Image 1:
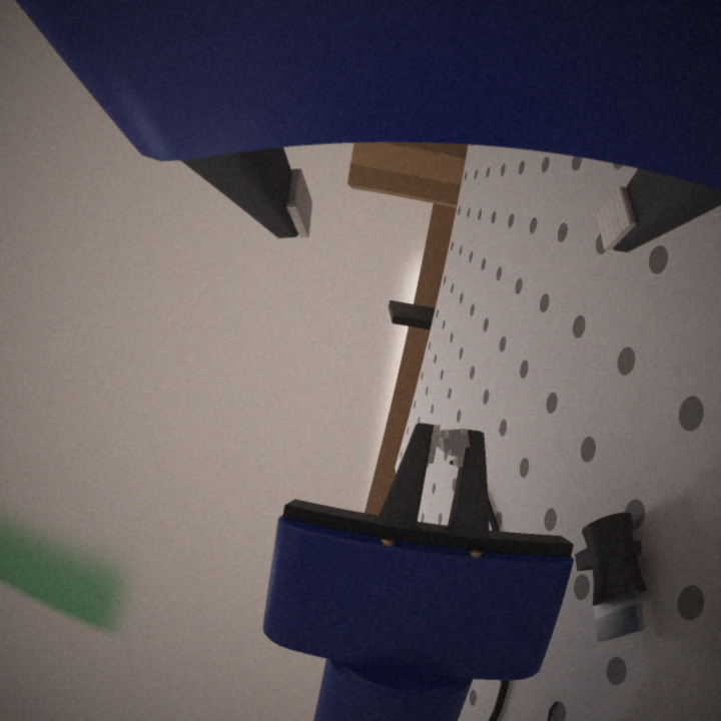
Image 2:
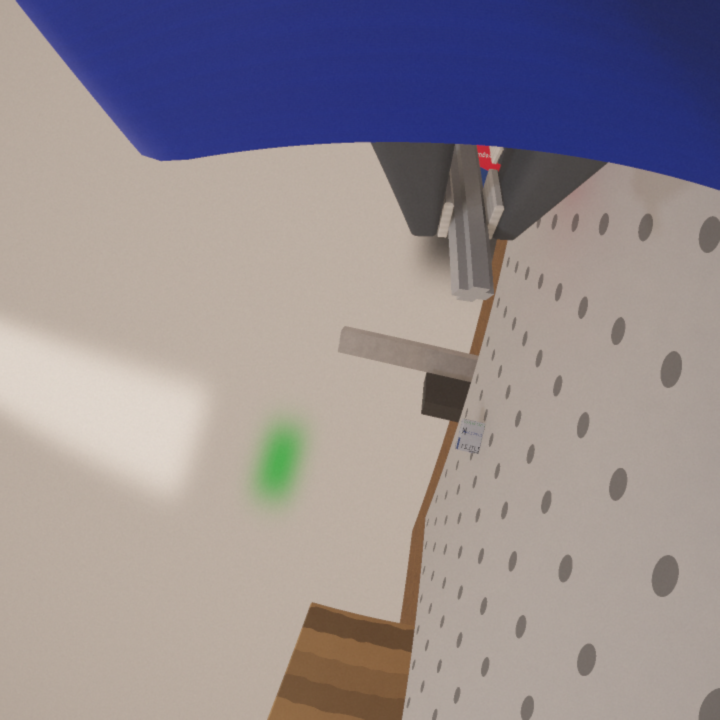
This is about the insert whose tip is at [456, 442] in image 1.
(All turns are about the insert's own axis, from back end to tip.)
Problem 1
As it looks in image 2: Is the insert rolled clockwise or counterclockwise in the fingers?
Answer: clockwise
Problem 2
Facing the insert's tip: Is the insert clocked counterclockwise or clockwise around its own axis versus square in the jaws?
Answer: counterclockwise
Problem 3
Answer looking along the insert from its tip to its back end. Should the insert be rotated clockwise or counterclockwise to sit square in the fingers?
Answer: clockwise
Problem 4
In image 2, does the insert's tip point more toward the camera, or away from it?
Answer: away
